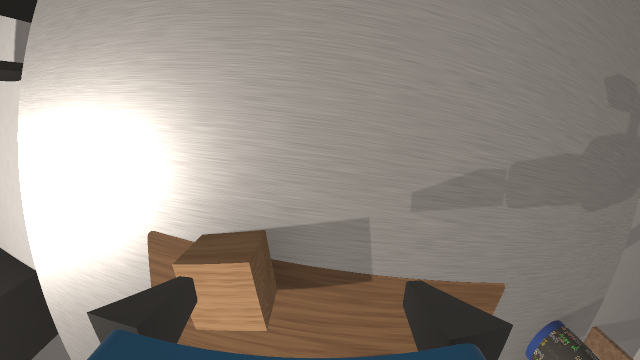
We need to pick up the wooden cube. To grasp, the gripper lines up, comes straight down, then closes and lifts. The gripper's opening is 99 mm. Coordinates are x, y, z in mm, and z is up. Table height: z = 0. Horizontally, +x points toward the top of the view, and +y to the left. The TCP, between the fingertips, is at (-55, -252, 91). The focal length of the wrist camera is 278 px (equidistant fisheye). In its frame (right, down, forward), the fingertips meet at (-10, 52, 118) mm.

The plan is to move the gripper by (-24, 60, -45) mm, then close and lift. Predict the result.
It's held firmly, and lifts cleanly.
